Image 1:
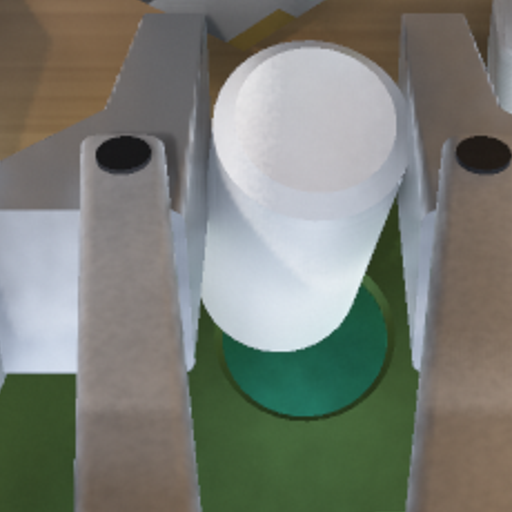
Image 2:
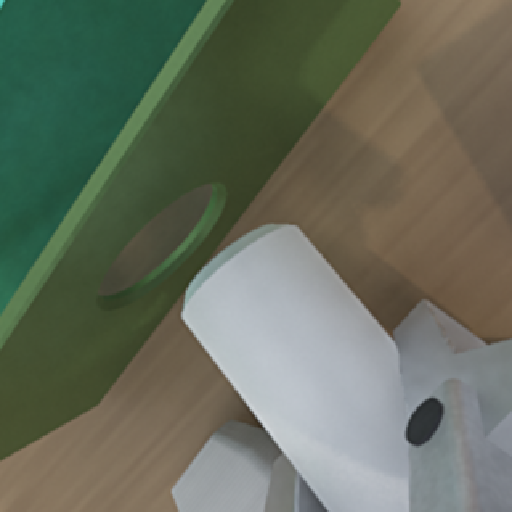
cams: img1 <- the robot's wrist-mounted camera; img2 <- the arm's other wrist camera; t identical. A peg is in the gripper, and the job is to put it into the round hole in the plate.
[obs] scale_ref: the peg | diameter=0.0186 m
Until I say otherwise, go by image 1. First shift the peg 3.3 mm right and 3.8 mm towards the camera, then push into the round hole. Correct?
No. Tilt the peg's tail end 6 degrees left and 4 degrees away from the camera, pivoting on its tip. Then make that move, and slide it straight in.
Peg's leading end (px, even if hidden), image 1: (275, 279)
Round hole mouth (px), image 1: (304, 333)
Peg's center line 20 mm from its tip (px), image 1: (292, 212)
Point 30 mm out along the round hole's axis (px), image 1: (304, 219)
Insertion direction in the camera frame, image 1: [0.00, 0.54, 0.84]
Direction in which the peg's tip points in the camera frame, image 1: [-0.10, 0.47, 0.88]
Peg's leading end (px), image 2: (233, 262)
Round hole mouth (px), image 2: (165, 247)
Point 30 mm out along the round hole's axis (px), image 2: (337, 417)
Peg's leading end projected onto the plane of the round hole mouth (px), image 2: (194, 225)
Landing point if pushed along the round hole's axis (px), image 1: (276, 305)
